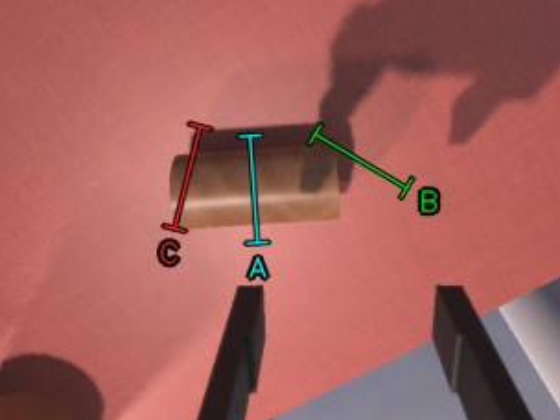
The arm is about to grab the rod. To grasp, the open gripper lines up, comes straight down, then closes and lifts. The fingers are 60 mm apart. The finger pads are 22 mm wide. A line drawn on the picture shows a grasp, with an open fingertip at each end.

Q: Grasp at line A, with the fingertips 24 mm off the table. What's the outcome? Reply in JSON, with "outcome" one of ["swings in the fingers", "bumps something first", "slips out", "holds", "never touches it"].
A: {"outcome": "holds"}
